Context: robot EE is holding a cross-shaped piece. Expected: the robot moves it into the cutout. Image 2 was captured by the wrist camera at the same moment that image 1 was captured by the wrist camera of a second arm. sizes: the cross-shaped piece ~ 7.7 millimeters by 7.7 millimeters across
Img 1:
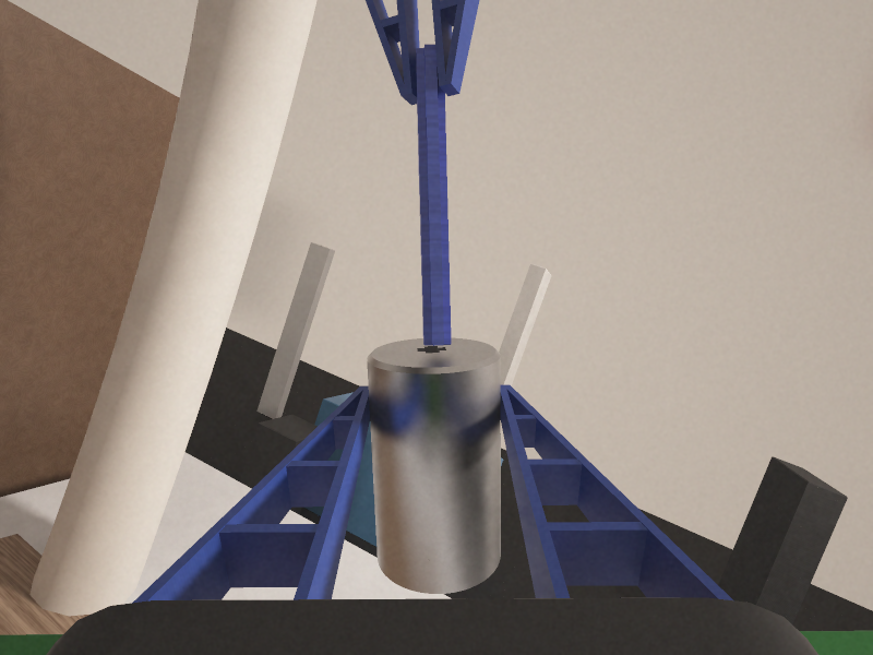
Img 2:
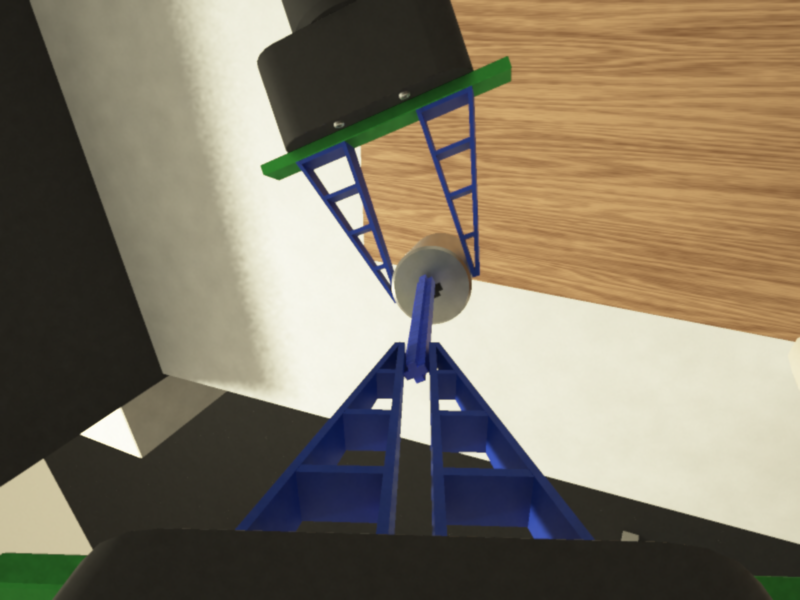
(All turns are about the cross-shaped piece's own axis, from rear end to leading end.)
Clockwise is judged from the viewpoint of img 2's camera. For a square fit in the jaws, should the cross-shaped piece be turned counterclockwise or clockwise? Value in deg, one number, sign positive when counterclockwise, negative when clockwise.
-26
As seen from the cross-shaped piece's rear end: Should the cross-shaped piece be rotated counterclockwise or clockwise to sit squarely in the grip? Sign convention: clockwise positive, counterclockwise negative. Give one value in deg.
26
